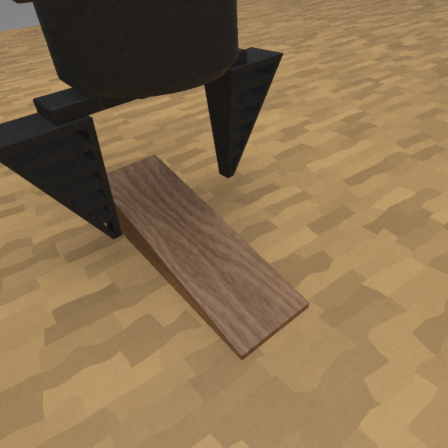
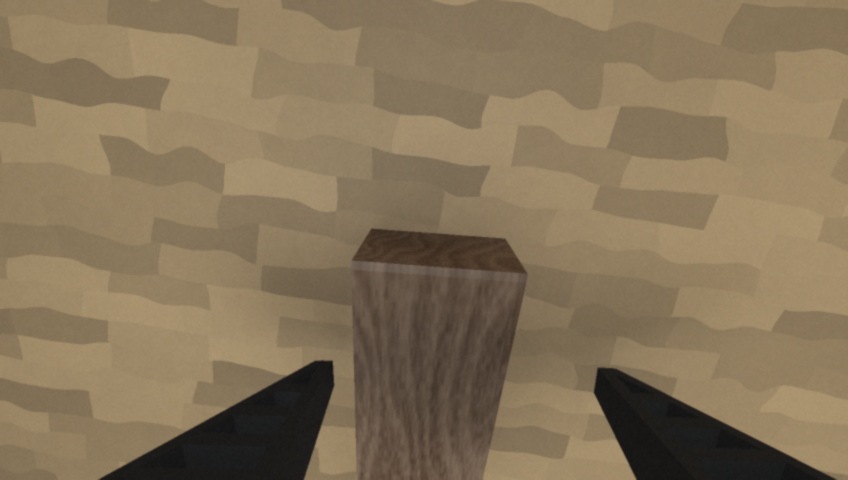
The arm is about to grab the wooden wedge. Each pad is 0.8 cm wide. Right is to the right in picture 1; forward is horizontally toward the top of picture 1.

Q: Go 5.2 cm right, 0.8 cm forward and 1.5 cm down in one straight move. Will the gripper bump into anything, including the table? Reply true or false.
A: true
